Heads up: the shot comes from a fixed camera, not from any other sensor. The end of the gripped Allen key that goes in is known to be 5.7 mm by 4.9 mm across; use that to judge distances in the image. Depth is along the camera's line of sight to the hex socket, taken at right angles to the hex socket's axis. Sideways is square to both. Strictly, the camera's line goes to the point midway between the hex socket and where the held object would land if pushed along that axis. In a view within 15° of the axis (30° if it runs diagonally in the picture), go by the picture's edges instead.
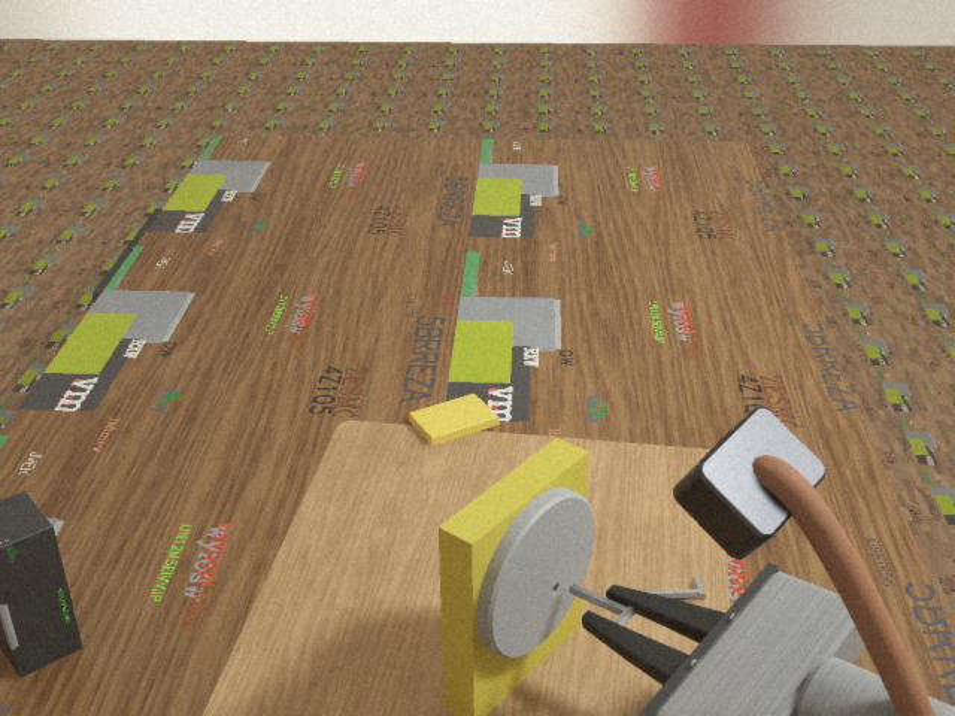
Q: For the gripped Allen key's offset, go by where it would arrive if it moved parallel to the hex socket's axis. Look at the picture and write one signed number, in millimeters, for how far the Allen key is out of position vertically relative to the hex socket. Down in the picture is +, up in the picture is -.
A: -4 mm
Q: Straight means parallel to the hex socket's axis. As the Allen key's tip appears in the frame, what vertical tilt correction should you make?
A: Tip tilted up
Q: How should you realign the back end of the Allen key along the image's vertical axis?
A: Tilt it down
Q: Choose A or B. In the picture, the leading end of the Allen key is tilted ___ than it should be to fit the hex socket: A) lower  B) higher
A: A
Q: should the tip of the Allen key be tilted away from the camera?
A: no
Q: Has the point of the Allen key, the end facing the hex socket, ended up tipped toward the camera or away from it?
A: Away from it
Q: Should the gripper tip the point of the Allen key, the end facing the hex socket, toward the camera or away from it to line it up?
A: Toward the camera
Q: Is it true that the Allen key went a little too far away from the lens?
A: Yes
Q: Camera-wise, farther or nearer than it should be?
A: Farther
